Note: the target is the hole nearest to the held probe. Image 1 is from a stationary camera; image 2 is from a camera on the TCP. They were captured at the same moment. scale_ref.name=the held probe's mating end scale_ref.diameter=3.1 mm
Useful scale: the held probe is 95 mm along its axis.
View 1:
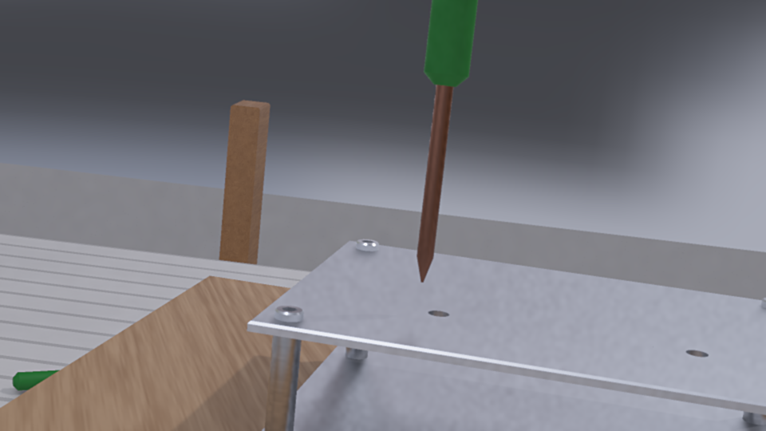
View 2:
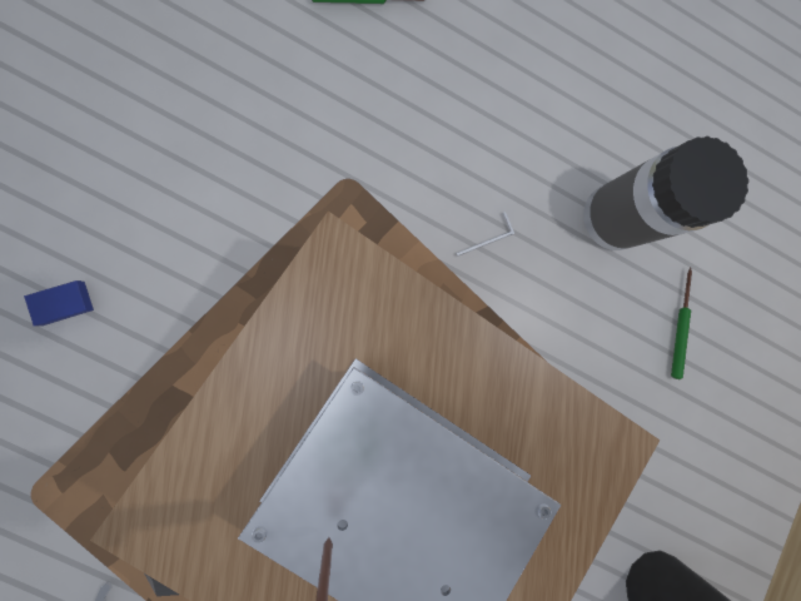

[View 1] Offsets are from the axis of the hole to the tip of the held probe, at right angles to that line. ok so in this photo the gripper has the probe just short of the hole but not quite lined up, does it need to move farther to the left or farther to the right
farther to the right
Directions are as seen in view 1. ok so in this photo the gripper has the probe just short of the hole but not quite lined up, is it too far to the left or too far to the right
too far to the left
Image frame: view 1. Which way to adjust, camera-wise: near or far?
Far.
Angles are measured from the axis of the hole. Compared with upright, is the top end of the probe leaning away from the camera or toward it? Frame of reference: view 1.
away
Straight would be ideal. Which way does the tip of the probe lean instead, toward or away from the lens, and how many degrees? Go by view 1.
Toward the lens, 5°
